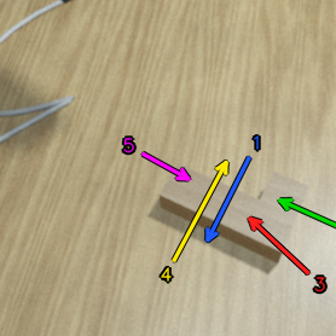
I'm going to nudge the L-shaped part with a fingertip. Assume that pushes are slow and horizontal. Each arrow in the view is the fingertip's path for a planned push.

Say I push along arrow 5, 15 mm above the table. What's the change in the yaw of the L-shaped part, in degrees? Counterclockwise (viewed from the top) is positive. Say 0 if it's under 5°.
0

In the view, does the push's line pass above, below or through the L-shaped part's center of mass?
Through it

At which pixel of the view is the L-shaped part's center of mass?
(239, 209)

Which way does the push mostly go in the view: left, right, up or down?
right

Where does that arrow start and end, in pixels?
From (143, 154) to (188, 178)
